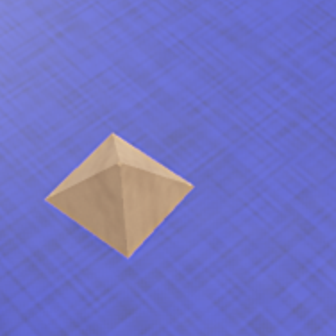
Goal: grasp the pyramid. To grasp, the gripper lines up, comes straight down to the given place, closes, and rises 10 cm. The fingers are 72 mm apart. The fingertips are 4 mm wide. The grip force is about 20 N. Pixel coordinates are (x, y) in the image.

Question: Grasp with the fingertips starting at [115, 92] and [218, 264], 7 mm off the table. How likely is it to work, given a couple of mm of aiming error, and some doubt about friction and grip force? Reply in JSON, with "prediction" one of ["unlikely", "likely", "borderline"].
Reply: {"prediction": "unlikely"}
